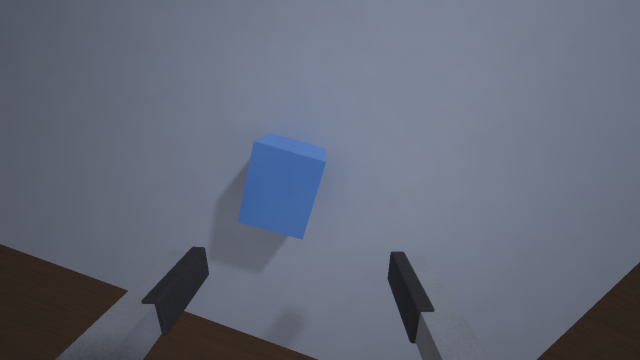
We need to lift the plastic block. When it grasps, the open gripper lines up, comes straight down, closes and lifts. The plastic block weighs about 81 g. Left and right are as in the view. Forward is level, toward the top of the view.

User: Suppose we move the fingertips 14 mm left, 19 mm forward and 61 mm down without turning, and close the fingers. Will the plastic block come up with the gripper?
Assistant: Yes.
